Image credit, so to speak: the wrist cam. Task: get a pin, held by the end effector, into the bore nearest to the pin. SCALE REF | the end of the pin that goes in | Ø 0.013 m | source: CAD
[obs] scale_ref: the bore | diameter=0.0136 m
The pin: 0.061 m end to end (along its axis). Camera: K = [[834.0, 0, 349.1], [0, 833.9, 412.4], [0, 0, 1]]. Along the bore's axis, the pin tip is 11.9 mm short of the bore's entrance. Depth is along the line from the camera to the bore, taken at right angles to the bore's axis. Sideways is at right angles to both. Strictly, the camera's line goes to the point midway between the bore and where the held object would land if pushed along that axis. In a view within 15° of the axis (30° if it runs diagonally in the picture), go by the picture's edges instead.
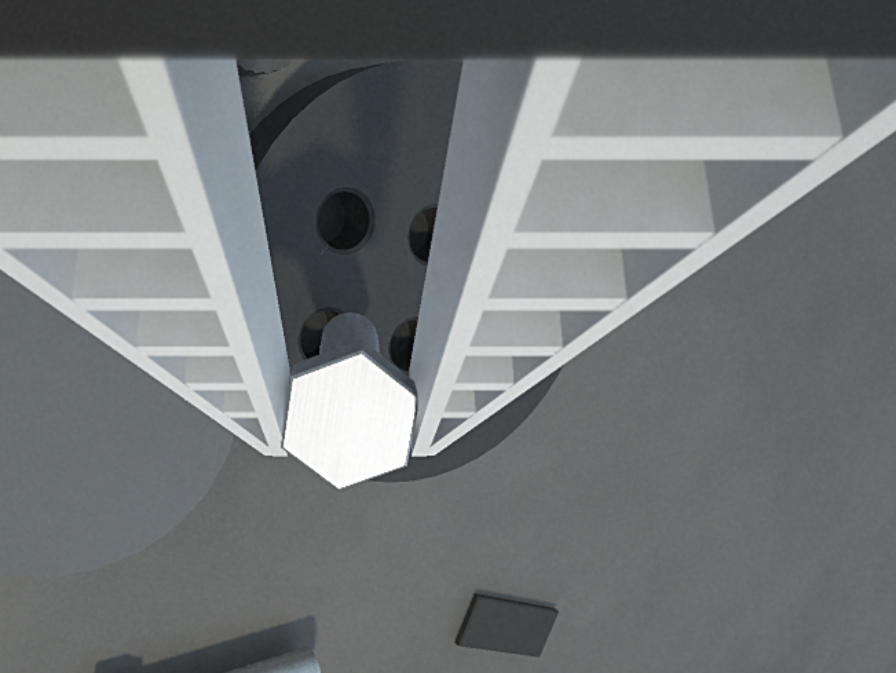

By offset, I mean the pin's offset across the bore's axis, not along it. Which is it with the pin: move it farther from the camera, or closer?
Move it farther from the camera, 0.8 mm.
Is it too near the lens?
Yes
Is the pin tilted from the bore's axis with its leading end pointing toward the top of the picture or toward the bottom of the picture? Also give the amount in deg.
up, 12 degrees
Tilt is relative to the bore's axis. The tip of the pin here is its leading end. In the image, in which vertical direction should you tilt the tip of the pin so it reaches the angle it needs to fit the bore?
Down
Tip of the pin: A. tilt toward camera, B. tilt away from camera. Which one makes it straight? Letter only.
A
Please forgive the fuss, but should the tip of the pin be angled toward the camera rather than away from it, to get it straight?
Yes
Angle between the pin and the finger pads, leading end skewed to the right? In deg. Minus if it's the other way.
0
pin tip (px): (349, 340)
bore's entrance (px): (327, 338)
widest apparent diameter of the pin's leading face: 56 px
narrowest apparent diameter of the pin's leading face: 55 px
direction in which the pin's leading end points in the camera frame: [0.00, -0.30, 0.95]
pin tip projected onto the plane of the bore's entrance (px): (328, 330)
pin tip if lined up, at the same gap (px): (348, 349)
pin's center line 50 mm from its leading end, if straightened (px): (471, 396)
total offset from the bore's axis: 2.0 mm
